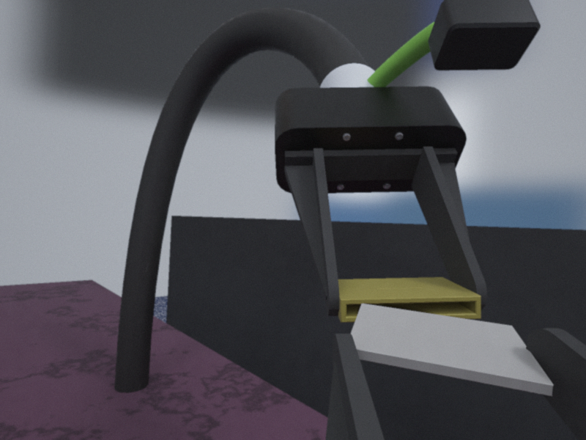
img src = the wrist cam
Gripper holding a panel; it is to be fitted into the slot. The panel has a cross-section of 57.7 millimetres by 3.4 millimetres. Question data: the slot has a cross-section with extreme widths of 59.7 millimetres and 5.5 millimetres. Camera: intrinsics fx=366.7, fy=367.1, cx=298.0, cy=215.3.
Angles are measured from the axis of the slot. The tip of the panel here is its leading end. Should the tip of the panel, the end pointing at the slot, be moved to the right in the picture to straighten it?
No
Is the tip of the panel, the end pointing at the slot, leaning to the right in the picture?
Yes
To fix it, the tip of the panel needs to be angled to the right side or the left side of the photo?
It needs to be angled to the left side.
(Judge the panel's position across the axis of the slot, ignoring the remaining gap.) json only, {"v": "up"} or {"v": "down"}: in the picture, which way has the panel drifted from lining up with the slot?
{"v": "up"}
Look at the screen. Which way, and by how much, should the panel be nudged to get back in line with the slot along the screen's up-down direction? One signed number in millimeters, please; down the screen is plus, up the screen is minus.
+1.8 mm
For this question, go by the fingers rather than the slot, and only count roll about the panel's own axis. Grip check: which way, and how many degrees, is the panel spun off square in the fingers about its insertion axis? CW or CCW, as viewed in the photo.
CW 4.1°
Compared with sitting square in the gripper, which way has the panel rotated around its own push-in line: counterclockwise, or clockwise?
It has rotated clockwise, by 4.1 degrees.
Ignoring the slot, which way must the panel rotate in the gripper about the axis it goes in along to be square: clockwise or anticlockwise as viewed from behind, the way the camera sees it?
anticlockwise
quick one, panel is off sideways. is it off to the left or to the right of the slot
to the right
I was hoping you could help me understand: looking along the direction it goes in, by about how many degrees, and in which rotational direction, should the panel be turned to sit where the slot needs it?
4.7° counterclockwise
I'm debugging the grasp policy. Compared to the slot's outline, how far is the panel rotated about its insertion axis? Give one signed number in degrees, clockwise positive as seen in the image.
4.7°
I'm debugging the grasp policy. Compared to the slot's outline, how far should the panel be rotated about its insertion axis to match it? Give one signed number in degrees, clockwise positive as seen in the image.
-4.7°
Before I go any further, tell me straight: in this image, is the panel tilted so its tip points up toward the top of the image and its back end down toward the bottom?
Yes
